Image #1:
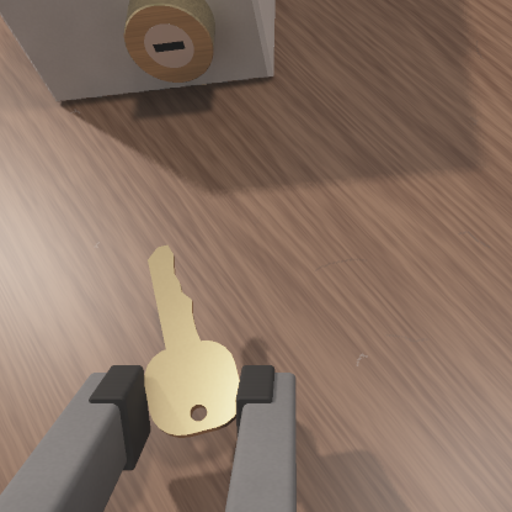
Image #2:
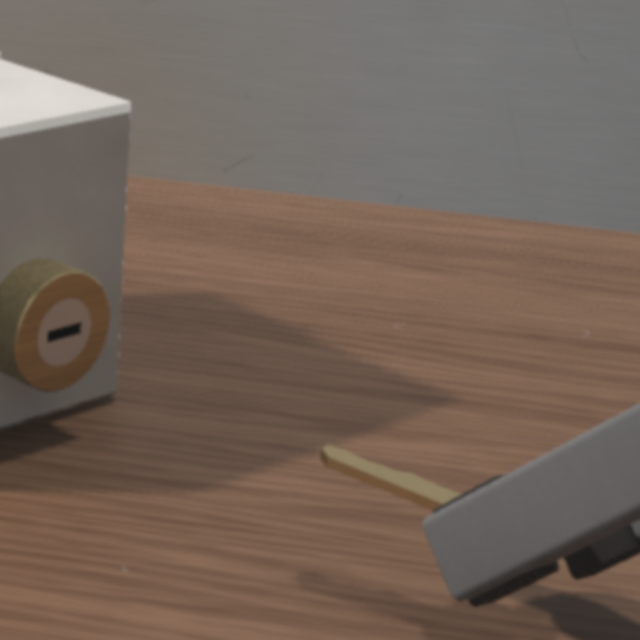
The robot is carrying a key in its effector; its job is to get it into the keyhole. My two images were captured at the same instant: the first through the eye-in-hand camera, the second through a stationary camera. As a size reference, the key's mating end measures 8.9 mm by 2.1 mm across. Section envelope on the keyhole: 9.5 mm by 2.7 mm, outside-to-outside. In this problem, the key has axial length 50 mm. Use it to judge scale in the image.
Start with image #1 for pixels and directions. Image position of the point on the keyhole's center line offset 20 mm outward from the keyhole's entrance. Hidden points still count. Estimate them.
(163, 95)
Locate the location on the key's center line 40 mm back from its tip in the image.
(194, 392)
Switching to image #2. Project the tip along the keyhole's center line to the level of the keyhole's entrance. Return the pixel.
(77, 341)
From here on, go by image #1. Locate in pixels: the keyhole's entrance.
(169, 46)
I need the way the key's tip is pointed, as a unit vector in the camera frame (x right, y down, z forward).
[-0.26, -0.91, 0.31]
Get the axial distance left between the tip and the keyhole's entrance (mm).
71 mm
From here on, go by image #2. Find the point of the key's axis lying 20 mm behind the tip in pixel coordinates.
(416, 489)
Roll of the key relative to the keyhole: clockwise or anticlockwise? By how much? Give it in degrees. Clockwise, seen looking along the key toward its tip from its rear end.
Clockwise, 8°
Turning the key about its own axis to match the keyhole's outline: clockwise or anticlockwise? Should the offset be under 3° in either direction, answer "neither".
Anticlockwise
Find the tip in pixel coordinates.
(323, 451)
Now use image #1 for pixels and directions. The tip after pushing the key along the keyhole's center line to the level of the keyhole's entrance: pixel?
(184, 53)
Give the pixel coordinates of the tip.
(163, 248)
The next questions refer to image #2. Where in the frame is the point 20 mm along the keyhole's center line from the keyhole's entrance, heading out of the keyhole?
(128, 360)
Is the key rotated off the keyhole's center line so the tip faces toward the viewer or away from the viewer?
Toward
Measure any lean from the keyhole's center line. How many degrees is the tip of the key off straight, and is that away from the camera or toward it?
15°, toward the camera
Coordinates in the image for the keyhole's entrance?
(64, 332)
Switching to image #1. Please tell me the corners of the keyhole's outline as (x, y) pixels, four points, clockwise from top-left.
(152, 44), (182, 40), (185, 48), (155, 52)
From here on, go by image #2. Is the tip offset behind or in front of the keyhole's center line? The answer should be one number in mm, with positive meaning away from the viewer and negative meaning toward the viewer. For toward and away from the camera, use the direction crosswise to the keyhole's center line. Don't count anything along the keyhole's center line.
5
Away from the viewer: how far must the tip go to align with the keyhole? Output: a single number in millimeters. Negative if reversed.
-5
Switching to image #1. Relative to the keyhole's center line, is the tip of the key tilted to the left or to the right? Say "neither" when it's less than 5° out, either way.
Left
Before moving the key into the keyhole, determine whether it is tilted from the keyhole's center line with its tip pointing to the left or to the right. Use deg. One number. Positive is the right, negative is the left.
-16
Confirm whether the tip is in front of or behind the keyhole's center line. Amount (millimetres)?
Behind, 1 mm
